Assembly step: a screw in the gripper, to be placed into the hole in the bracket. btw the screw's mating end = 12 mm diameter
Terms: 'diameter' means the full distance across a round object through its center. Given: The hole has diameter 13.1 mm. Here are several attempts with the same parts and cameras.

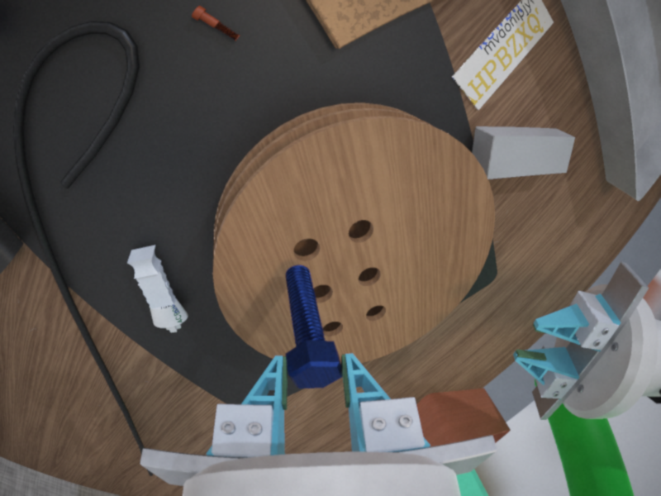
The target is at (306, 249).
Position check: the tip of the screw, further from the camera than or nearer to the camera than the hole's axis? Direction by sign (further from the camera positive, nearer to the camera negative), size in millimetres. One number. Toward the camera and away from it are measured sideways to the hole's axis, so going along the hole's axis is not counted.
4
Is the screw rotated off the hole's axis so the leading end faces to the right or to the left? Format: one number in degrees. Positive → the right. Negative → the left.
5
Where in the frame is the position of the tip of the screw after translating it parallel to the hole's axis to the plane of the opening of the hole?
(293, 262)
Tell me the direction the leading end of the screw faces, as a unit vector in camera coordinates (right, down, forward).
[-0.19, -0.64, 0.75]

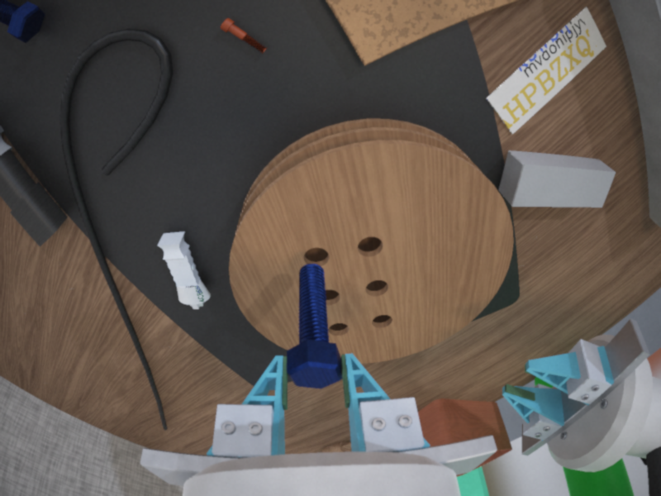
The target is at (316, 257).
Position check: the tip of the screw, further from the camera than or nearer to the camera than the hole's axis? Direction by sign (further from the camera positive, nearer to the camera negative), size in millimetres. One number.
-5
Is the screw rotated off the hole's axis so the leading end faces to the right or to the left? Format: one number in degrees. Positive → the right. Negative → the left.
0
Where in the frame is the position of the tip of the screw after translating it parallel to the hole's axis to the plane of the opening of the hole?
(311, 250)
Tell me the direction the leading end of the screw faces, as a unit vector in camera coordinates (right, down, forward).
[-0.06, -0.65, 0.75]

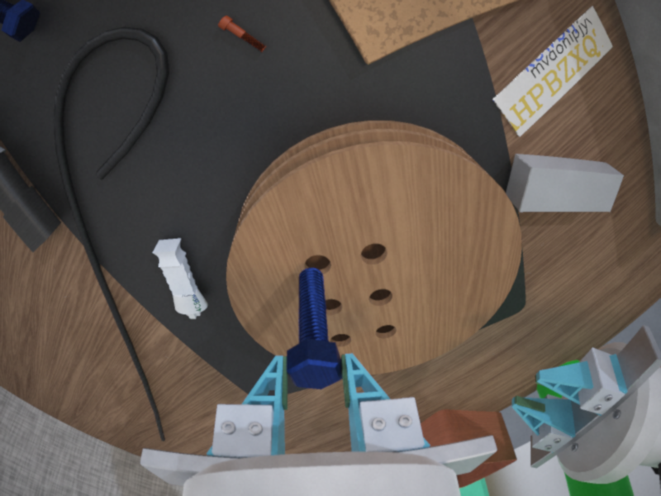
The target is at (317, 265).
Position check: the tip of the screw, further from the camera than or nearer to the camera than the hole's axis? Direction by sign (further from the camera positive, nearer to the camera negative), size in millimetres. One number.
0
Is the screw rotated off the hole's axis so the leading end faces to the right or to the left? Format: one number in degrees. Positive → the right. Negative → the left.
0
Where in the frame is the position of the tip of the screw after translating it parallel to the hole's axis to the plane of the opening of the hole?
(310, 266)
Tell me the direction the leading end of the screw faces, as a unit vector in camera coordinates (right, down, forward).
[-0.07, -0.60, 0.79]

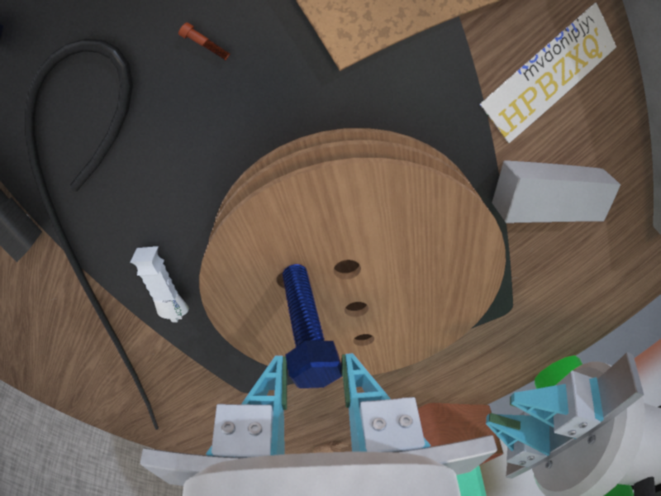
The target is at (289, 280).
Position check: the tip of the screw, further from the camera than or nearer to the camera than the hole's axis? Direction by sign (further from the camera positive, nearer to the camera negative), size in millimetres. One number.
-6
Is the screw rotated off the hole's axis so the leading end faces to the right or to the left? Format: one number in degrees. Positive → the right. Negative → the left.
-9
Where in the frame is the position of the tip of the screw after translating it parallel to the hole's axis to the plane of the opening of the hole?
(294, 271)
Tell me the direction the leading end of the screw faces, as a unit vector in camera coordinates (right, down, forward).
[-0.22, -0.65, 0.73]

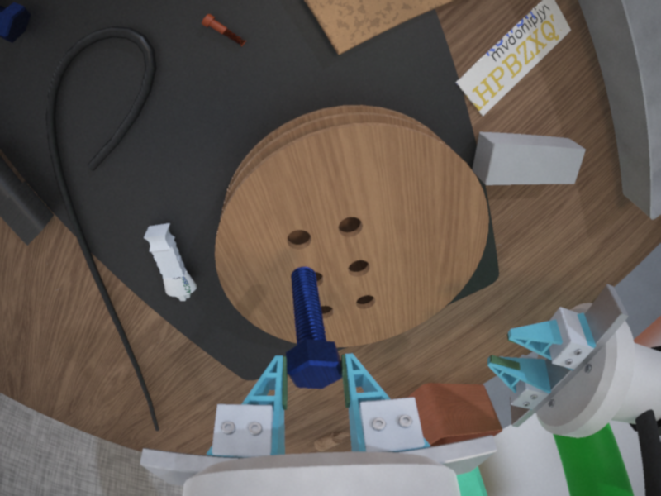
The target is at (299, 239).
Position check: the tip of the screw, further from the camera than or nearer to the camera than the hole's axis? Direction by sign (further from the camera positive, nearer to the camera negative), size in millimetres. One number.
0
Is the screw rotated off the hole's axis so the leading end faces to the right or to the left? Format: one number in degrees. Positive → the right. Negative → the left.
0
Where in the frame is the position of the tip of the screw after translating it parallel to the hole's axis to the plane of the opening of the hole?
(299, 240)
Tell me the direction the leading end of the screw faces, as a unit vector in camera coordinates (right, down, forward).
[-0.14, -0.62, 0.77]

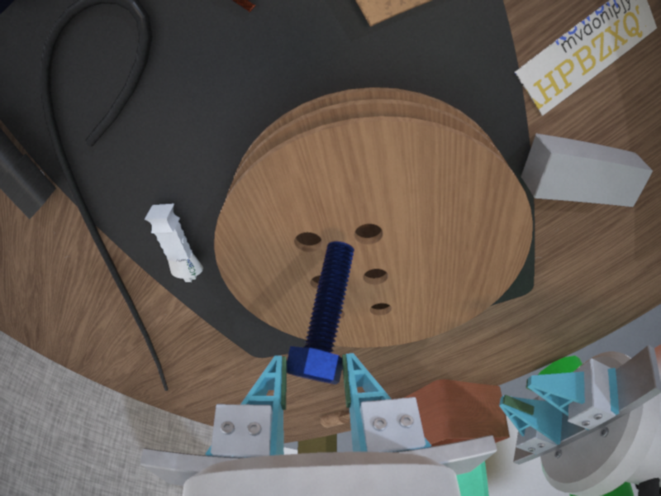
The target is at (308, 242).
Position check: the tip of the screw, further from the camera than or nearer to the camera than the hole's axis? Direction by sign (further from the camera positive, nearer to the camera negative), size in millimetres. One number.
-10
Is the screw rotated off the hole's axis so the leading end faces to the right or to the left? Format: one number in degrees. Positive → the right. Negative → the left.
10
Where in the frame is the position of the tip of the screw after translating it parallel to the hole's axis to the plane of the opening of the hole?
(340, 228)
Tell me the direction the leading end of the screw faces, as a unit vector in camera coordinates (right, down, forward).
[0.21, -0.89, 0.40]

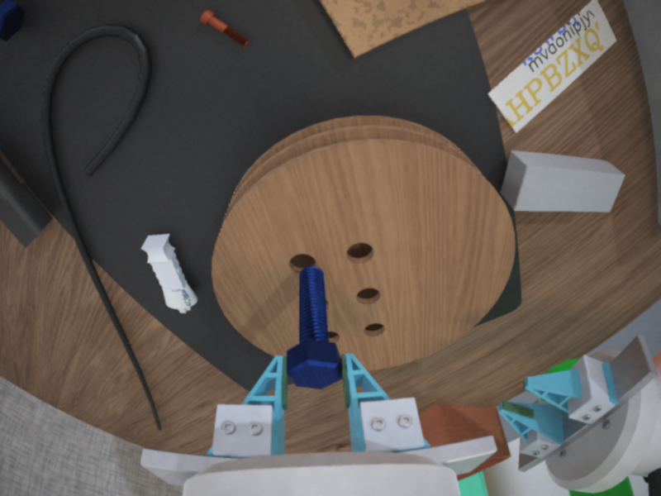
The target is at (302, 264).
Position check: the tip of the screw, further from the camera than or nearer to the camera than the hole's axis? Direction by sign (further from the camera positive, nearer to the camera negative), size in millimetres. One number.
1
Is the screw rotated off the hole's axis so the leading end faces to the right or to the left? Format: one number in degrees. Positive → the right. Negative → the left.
-1
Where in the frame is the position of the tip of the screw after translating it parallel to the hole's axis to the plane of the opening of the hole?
(311, 266)
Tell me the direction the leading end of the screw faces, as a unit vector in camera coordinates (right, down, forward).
[-0.06, -0.62, 0.78]

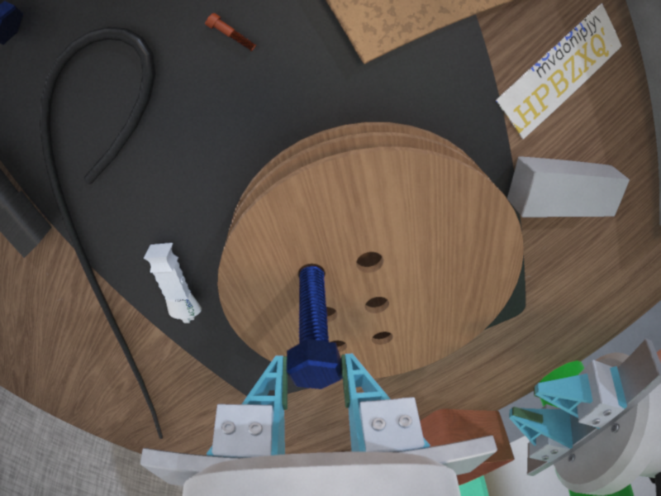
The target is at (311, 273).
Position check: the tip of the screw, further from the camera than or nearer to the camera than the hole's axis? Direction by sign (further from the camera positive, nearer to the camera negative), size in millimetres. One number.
0
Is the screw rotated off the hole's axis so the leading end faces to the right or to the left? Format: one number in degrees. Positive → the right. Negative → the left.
0
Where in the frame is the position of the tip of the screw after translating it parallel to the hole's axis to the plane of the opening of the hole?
(311, 273)
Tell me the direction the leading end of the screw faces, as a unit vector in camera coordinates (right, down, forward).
[-0.06, -0.62, 0.78]
